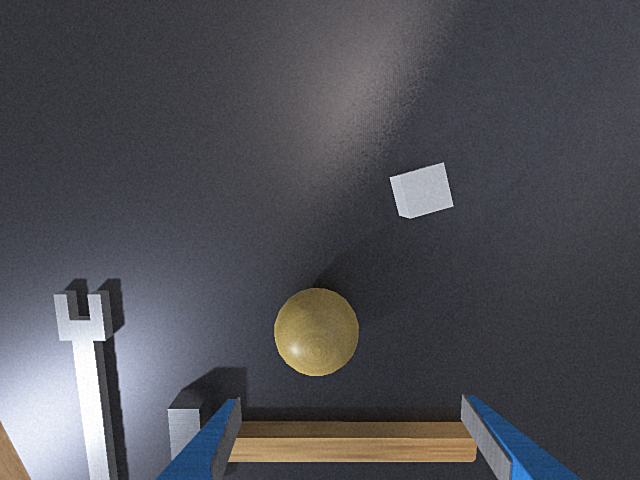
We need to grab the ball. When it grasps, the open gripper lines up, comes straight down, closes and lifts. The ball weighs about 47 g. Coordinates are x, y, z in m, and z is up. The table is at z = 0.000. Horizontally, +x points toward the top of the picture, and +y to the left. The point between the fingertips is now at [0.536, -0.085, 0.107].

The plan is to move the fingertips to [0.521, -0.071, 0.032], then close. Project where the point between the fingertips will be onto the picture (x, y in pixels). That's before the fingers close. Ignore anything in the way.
[317, 346]

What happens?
It's held firmly, and lifts cleanly.

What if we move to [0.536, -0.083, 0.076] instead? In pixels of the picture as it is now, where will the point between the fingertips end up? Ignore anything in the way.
[341, 362]

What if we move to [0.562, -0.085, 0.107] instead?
[352, 341]

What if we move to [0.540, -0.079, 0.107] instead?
[335, 397]

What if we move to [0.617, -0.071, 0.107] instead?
[314, 189]
